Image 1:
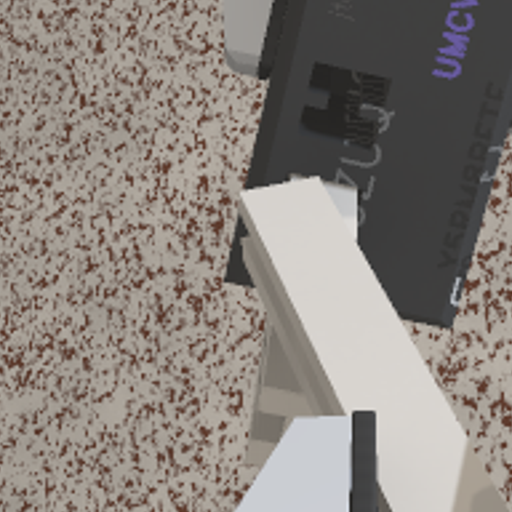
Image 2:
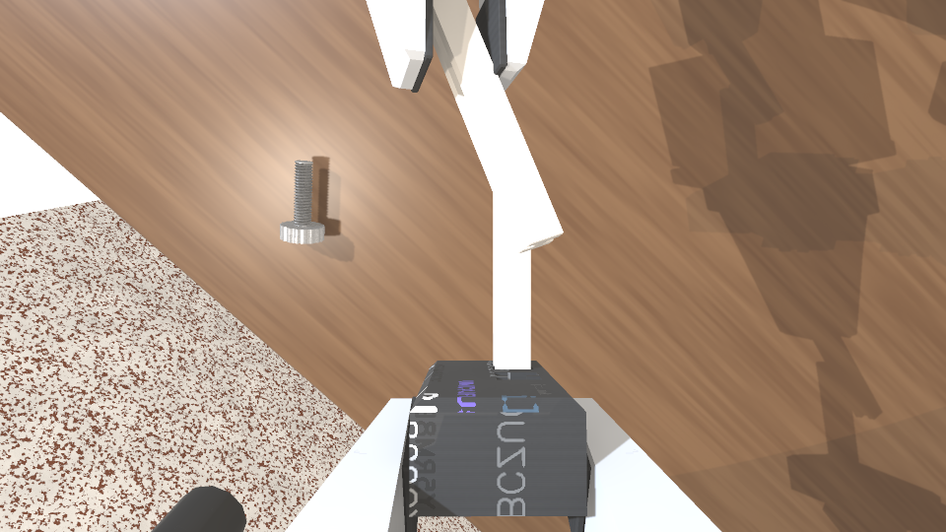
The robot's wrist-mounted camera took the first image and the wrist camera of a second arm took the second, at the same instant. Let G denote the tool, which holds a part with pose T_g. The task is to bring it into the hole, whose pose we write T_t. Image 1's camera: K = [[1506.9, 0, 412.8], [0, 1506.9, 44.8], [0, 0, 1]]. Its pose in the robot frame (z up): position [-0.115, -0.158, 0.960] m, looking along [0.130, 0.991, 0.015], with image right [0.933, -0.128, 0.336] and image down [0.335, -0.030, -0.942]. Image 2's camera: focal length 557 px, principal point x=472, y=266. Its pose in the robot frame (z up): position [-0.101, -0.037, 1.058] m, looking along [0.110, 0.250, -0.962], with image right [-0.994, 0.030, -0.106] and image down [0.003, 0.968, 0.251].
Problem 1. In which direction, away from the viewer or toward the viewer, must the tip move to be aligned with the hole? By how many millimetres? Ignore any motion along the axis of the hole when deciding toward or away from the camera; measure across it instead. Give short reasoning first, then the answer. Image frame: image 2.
Image 2: tip at x=540, y=243, hole at x=517, y=375
Image 1: tip at x=279, y=216, hole at x=344, y=106
Let g be the gap along the axis, d the offset away from image 2's camera, and s the offset to the right in image 2
s ≈ 4.9 mm
In image 2 it looks 27.3 mm out along the axis: 0.99 g + 0.15 d = 27.3
In image 1 it looks 11.0 mm out along the axis: 0.34 g + 0.9 d - 0.27 s = 11.0
Solving: g = 27.0 mm, d = 3.5 mm
Answer: Toward, 3.5 mm

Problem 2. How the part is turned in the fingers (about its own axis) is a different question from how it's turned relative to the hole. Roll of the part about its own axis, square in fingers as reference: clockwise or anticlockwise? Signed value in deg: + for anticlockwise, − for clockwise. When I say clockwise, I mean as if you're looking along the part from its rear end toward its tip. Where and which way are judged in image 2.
-1

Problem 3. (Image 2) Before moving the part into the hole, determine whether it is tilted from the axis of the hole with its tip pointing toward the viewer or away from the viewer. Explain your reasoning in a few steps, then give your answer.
If it were straight, the part would be seen about 94° from end-on
It's seen about 97° from end-on
Its rear end leans 97 - 94 = 3° away from the viewer, so its tip points toward the viewer
Answer: Toward

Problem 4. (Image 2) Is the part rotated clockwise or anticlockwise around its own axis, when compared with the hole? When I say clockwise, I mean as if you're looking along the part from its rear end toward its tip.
Anticlockwise

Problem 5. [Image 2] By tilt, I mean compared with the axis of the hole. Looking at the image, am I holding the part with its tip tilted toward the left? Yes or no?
No
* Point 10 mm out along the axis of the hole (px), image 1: x=342, y=138
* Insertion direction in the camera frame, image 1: [-0.02, -0.30, 0.95]
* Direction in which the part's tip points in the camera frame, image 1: [-0.35, -0.45, 0.82]
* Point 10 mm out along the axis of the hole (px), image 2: x=517, y=326
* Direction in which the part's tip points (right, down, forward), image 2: [0.36, 0.92, -0.13]
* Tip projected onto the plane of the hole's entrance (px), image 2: x=540, y=373
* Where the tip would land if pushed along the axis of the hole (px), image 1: x=294, y=119

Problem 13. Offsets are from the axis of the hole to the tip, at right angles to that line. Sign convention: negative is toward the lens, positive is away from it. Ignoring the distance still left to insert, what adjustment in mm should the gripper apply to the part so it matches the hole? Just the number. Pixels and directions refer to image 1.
-2.1
